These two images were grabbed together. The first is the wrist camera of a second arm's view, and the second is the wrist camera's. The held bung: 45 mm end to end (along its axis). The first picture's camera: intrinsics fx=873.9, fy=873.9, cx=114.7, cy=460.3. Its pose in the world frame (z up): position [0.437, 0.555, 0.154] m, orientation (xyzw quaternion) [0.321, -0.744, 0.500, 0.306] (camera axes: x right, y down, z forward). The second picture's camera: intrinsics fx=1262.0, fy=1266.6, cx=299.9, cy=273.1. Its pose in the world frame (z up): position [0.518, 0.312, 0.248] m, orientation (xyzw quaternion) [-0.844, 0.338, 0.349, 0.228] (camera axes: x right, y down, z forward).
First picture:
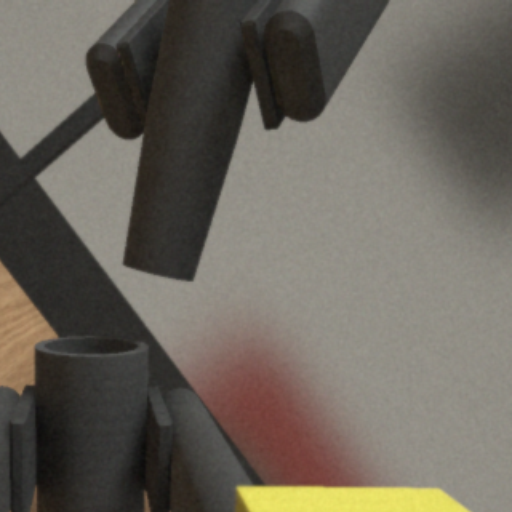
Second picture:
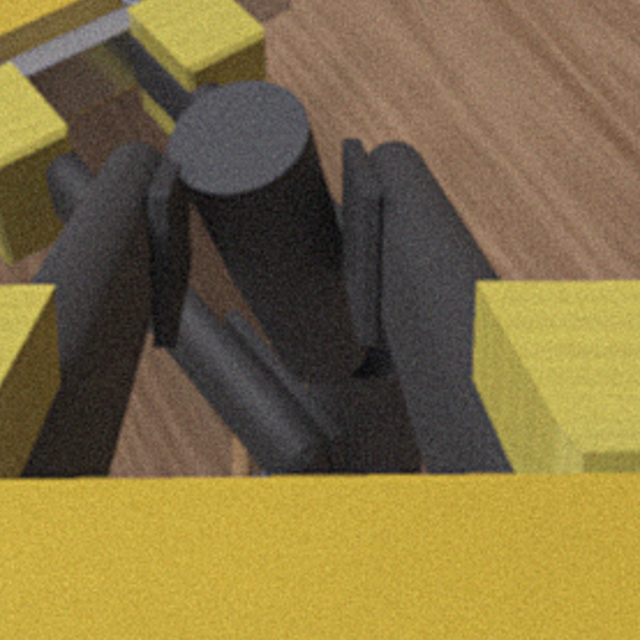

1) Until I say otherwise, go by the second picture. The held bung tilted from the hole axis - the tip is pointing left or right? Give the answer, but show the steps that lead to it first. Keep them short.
Tip at [323, 347]
30 mm back along its center line: [271, 217]
If it were straight, that would be at [314, 190]
The difference has a component of 43.5 px left
At about 8.47 px/mm, that's 43.5 / 8.47 = 5.1 mm
Its back end leans asin(5.1 / 30) = 10° that way, so its tip points right
Final answer: Right
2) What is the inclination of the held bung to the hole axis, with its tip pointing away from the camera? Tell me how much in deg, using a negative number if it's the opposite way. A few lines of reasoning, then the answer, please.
Tip at [323, 347]
30 mm back along its center line: [271, 217]
If it were straight, that would be at [314, 190]
The difference has a component of 21.8 px toward the camera
At about 6.05 px/mm, that's 21.8 / 6.05 = 3.6 mm
Its back end leans asin(3.6 / 30) = 7° that way, so its tip points away from the camera
Final answer: 7
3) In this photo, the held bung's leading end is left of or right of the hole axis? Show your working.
Tip at [323, 347], hole at [365, 337]
Gap along the axis ≈ 11.2 mm
Pushed straight in, it lands at [326, 395]
Its miss has a component of 40.5 px left
Scale that way ≈ 6.87 px/mm
Offset = 40.5 / 6.87 = 5.9 mm
Final answer: Left
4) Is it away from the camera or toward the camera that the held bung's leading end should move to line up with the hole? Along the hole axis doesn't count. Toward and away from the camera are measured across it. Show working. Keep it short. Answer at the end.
The second picture: tip at [323, 347], hole at [365, 337]
The first picture: tip at [157, 272], hole at [91, 345]
Let g be the gap along the axis, d the offset away from the second picture's camera, and s the offset to the right in the second picture
s ≈ -5.9 mm
In the second picture it looks -1.2 mm out along the axis: 0.62 g + 0.78 d + 0.02 s = -1.2
In the first picture it looks 11.9 mm out along the axis: 0.98 g - 0.14 d + 0.1 s = 11.9
Solving: g = 11.3 mm, d = -10.3 mm
Final answer: Away
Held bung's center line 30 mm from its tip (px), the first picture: [203, 77]
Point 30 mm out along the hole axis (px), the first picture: [91, 148]
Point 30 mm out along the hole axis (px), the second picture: [362, 193]
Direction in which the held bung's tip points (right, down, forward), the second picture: [0.22, 0.55, 0.80]
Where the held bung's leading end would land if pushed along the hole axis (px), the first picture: [156, 340]
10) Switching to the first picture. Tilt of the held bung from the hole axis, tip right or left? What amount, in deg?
Left, 12°
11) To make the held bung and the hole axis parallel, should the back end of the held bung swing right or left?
Left
